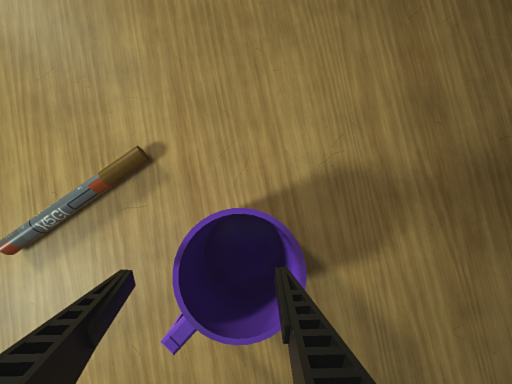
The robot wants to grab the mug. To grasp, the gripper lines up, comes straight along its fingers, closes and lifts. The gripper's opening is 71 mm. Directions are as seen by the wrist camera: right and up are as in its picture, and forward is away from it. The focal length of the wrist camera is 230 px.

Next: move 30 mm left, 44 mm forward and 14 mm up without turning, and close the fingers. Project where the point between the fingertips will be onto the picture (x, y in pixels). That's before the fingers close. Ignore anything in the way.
[176, 233]

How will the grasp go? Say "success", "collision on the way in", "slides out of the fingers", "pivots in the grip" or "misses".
success
